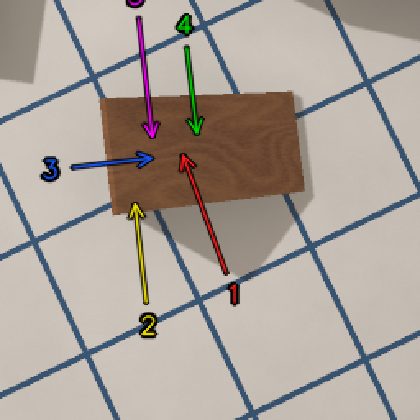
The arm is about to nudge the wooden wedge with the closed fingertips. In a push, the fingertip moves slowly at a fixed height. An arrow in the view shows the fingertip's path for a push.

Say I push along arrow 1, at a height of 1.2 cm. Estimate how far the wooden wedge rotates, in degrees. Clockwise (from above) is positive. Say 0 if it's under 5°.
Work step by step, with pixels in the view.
The push goes from [226, 273] to [183, 155].
In the view, it goes mostly up.
The center of mass is at [182, 153].
The push's line passes through the center of mass.
Pushing up, through the center of mass, slides it with almost no turn.
Answer: 0
